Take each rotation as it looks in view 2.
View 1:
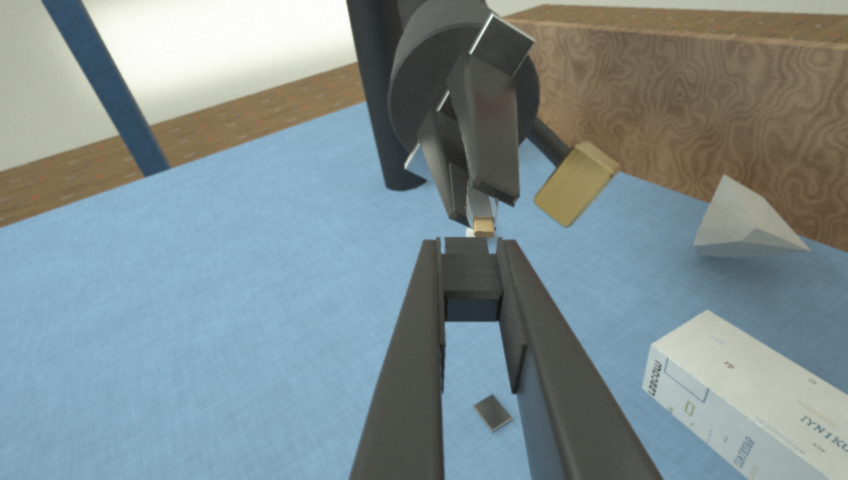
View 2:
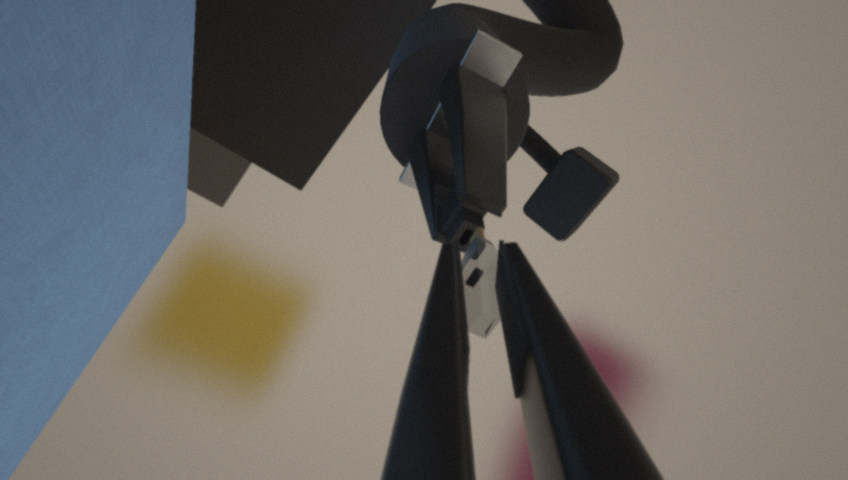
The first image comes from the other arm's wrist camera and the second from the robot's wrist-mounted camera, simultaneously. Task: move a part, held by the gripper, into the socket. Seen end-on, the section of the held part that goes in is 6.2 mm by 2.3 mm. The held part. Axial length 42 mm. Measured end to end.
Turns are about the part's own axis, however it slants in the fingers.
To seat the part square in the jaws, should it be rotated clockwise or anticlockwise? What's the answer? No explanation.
Anticlockwise
